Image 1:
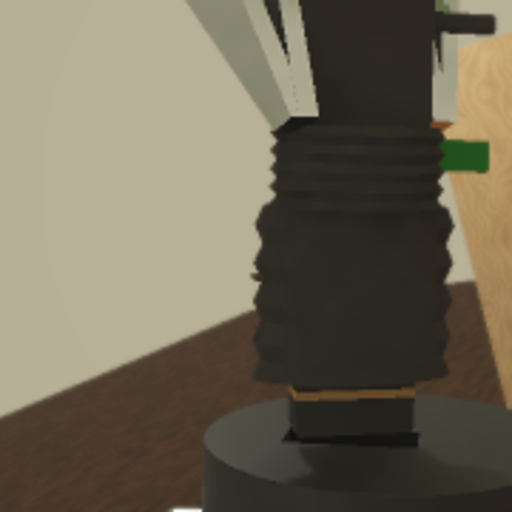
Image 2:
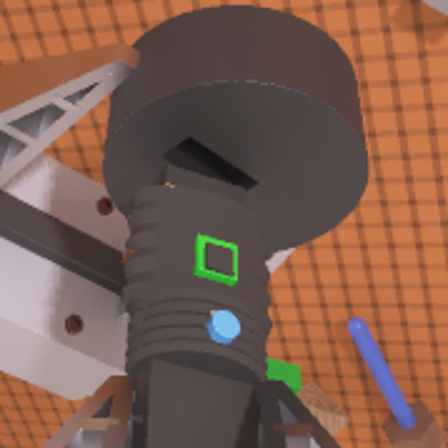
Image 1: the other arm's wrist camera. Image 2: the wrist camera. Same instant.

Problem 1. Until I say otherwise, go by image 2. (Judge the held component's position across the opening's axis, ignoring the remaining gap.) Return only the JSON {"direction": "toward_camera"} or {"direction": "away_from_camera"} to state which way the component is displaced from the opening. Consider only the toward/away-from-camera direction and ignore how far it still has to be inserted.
{"direction": "away_from_camera"}
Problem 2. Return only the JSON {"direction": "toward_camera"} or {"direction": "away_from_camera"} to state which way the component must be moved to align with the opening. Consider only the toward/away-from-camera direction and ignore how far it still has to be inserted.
{"direction": "toward_camera"}
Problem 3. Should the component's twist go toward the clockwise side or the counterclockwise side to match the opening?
clockwise
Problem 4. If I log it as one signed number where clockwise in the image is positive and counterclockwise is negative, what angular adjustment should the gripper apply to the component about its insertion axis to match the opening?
19°
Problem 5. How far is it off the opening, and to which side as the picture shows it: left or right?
1.9 mm to the left
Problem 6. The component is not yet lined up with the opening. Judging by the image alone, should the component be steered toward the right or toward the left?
Toward the right
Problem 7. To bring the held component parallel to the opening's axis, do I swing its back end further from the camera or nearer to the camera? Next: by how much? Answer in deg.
0°
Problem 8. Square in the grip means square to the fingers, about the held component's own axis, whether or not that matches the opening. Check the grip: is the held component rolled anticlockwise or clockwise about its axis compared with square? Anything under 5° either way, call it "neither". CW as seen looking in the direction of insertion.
clockwise
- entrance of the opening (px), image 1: (351, 437)
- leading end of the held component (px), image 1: (350, 429)
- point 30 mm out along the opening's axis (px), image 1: (357, 220)
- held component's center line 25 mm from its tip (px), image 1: (355, 245)
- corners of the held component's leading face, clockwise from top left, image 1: (291, 426), (399, 421), (410, 432), (298, 437)
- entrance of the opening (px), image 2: (210, 169)
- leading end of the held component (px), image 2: (200, 184)
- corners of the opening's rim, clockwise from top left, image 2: (160, 156), (189, 136), (259, 182), (230, 201)
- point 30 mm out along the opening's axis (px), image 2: (209, 305)
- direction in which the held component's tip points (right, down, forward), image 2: [0.03, -0.70, 0.71]
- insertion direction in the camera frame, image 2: [0.03, -0.70, 0.71]
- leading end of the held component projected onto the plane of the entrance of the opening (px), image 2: (200, 177)
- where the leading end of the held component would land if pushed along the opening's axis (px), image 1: (350, 443)
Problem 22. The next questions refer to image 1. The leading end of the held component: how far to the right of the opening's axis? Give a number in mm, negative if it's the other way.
-0.2
